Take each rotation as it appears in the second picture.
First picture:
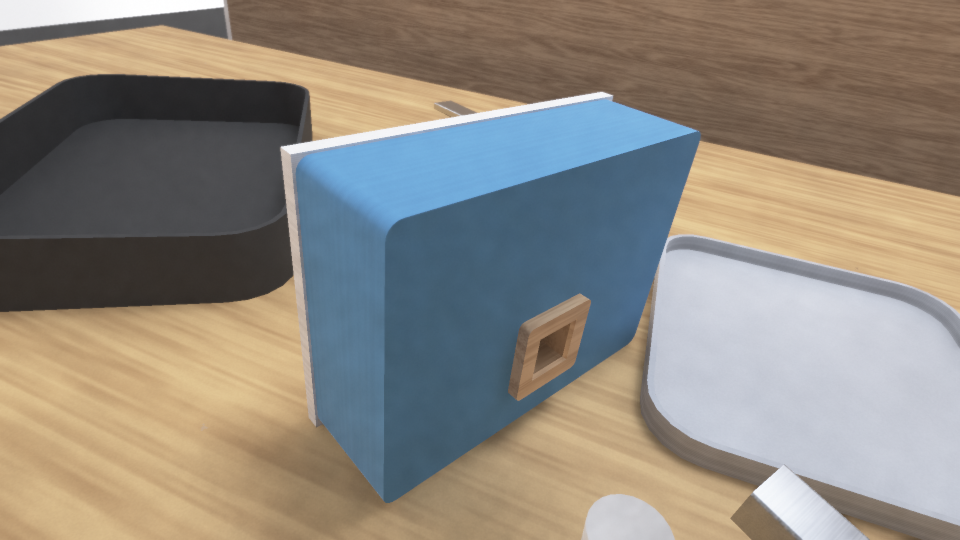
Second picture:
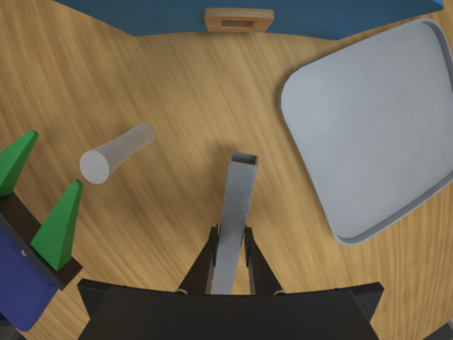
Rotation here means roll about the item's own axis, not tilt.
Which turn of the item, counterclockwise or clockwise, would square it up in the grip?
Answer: counterclockwise

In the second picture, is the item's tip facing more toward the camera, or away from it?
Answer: toward

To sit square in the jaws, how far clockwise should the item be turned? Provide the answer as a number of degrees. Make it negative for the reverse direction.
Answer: -7
